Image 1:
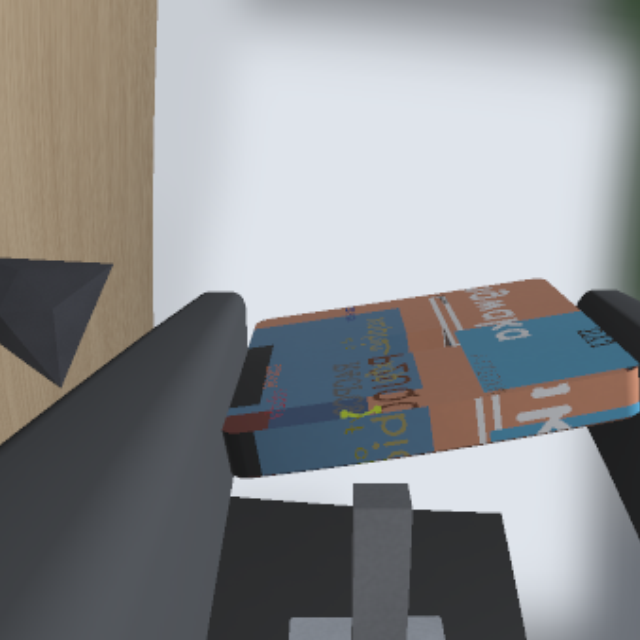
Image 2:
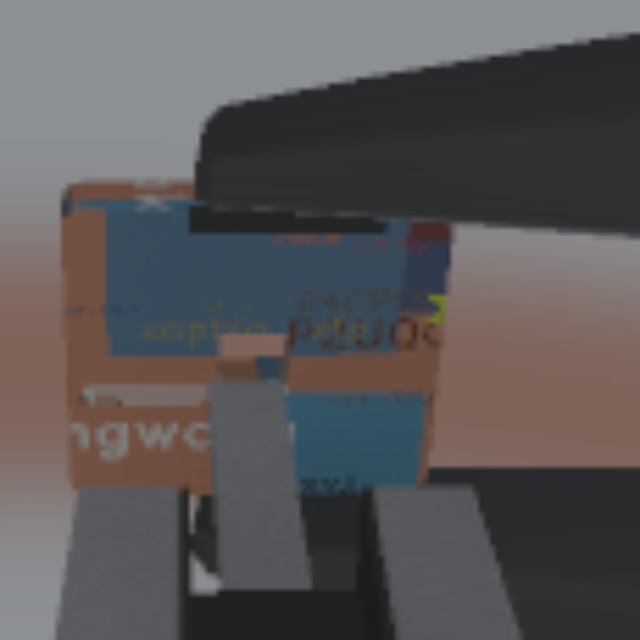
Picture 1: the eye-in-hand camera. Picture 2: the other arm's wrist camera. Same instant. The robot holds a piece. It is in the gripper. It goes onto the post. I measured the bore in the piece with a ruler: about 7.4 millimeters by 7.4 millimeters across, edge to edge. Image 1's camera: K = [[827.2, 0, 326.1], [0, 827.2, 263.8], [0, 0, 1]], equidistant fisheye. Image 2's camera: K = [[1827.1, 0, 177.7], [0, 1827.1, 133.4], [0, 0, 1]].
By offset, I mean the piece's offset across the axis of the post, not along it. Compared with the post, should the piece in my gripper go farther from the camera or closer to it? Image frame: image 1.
It should go farther from the camera.
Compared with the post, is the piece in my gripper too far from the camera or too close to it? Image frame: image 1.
It's too close to the camera.
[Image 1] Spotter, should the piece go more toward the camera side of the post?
No
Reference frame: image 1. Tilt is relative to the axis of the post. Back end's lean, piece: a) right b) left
b
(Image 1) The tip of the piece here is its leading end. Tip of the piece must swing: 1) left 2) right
1
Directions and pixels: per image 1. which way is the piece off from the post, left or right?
right
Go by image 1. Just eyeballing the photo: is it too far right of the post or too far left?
It's too far right.
